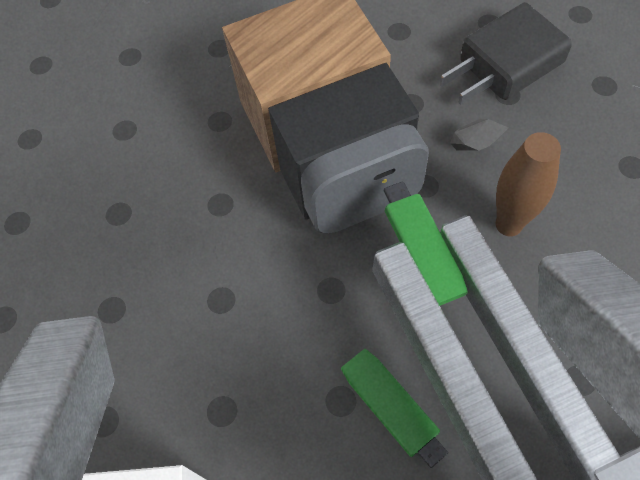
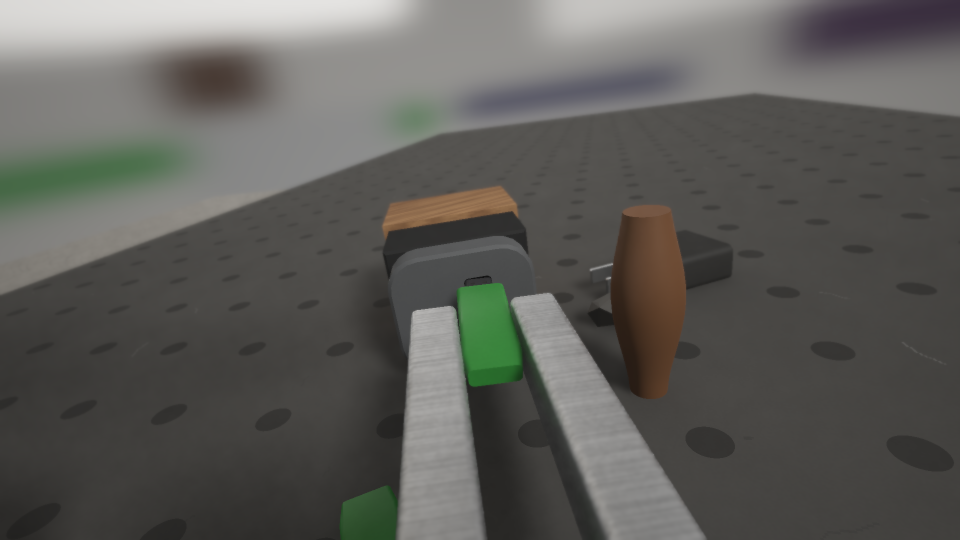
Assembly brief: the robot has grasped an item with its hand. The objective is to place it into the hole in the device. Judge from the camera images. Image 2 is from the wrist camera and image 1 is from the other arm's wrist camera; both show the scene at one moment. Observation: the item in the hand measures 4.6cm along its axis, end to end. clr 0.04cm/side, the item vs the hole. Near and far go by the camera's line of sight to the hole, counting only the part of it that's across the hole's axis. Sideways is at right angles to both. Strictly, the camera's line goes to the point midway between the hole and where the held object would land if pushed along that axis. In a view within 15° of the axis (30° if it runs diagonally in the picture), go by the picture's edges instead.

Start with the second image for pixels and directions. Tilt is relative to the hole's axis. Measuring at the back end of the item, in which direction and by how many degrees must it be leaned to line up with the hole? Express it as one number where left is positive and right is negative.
-2°
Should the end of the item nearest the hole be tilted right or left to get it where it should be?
left
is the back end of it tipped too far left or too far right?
left
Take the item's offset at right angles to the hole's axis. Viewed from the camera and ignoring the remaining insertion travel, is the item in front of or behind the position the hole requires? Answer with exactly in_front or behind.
in_front
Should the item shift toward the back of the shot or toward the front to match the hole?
Toward the back
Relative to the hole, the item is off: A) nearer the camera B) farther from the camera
A
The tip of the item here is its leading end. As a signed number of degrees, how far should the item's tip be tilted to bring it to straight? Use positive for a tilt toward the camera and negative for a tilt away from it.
-4°
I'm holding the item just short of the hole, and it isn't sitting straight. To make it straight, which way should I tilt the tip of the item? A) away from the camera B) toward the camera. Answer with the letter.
A
